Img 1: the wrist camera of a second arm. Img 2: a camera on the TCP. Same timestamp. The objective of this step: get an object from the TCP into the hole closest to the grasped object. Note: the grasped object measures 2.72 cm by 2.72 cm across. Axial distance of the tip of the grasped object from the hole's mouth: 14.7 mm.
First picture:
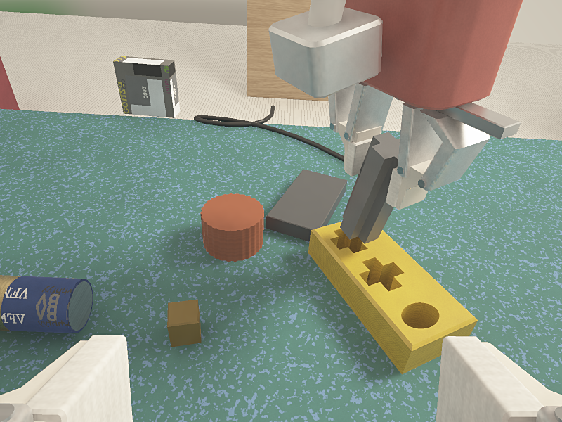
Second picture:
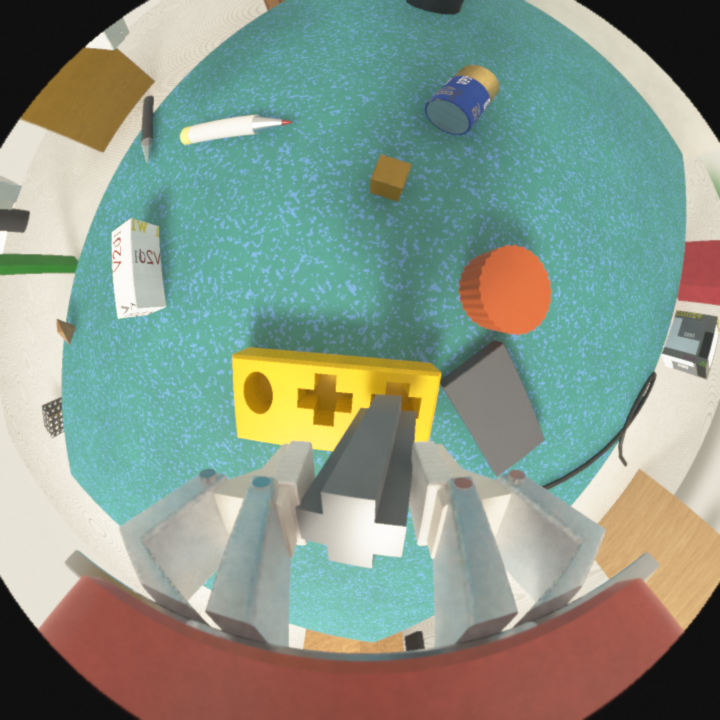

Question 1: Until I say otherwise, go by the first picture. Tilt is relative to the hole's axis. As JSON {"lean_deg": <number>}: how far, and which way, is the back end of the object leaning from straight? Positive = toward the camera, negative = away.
{"lean_deg": 9}
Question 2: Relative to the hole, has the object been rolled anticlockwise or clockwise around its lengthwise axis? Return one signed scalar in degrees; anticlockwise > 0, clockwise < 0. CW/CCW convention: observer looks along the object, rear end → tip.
5
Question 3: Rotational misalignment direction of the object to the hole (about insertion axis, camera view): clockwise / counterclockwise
counterclockwise
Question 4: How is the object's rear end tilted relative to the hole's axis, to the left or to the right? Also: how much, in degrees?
8° right
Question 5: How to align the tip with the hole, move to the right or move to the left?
Left
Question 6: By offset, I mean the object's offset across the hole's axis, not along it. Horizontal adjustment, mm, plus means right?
-5.0 mm
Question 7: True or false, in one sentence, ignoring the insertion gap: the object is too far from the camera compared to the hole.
False, it is not too far from the camera.
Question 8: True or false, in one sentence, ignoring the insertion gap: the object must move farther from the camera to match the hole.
True, it must move farther from the camera.
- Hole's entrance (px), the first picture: (350, 239)
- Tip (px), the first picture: (359, 227)
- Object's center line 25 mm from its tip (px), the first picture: (370, 203)
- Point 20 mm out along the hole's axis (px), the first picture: (354, 218)
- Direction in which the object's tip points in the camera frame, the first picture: [-0.14, 0.67, 0.73]
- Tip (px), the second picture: (387, 421)
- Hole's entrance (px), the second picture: (395, 406)
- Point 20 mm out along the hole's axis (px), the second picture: (400, 422)
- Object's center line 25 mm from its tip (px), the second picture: (379, 446)
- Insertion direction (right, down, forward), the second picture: [0.01, -0.21, 0.98]
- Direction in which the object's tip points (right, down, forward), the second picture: [0.22, -0.19, 0.96]
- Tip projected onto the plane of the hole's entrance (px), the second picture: (385, 409)
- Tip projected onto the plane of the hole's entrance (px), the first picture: (356, 243)
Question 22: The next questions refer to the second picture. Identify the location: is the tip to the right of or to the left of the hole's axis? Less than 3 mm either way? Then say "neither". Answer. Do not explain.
Left
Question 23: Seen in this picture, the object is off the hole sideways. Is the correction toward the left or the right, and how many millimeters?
Toward the right, 5.6 mm
